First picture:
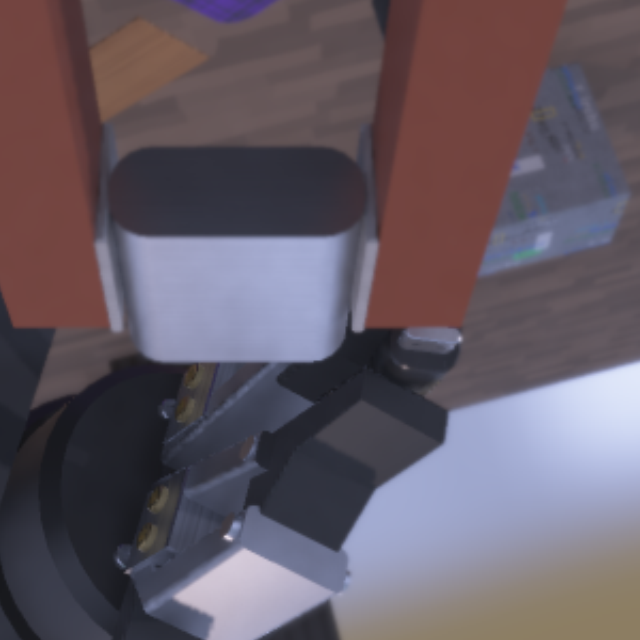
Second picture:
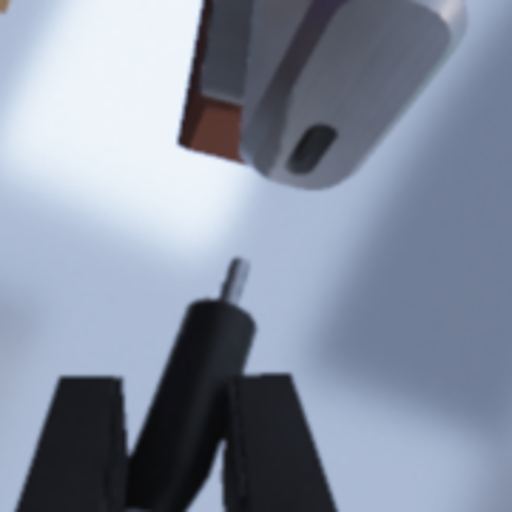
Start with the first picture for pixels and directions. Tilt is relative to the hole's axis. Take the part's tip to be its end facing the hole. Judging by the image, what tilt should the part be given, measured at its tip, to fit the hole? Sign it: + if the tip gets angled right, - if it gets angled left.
-6°

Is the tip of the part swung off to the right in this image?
Yes.

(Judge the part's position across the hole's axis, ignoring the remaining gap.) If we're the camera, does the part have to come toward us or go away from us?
toward us

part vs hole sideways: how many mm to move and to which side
21.3 mm, left

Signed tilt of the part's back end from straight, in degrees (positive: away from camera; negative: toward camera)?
+10°

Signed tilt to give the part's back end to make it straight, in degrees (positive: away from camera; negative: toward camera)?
-10°
